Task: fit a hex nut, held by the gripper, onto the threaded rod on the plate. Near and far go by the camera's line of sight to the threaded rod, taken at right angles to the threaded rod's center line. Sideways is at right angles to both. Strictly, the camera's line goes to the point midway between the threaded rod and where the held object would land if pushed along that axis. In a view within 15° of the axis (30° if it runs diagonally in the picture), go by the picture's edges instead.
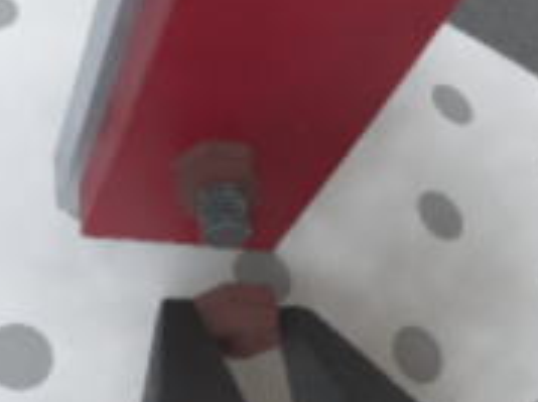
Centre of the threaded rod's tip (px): (225, 238)
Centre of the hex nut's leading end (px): (233, 301)
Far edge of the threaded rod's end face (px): (227, 249)
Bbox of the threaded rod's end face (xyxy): [201, 225, 249, 249]
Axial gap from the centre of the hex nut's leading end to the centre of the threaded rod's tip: 10.9 mm
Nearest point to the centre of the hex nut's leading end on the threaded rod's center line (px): (233, 301)
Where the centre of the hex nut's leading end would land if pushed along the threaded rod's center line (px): (225, 238)
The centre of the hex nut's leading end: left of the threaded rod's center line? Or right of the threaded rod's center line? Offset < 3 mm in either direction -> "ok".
ok
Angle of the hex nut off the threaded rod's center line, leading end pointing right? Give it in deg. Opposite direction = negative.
0.0
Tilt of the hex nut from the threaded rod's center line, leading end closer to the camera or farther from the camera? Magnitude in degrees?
0.0°
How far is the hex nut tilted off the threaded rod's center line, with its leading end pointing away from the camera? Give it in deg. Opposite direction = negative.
0.0
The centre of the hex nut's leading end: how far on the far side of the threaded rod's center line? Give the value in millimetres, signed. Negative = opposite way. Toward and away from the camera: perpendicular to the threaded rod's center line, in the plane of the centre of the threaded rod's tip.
0.0
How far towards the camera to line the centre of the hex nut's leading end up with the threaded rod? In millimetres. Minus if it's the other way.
0.0
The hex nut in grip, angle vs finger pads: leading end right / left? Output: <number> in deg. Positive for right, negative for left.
0.0
